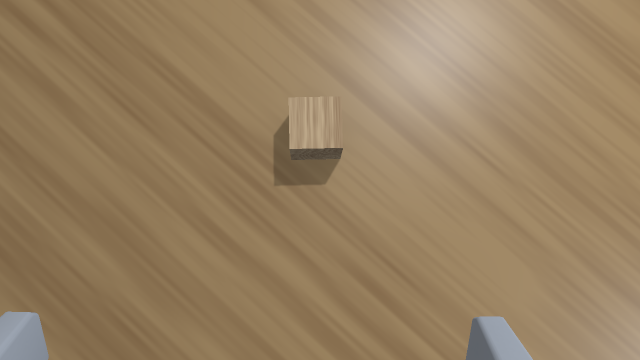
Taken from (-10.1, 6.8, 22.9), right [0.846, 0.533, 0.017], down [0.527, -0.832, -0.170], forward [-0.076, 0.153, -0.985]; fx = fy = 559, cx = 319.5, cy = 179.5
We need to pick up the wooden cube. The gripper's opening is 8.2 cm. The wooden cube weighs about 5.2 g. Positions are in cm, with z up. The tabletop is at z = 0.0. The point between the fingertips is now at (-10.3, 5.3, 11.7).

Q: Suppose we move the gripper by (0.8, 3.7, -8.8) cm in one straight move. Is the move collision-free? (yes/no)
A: yes

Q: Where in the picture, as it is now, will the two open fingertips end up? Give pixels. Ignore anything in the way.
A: (241, 231) and (470, 234)

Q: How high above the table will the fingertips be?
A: 2.9 cm

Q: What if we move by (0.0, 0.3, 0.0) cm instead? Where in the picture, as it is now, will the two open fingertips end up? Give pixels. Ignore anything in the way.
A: (52, 323) and (475, 328)
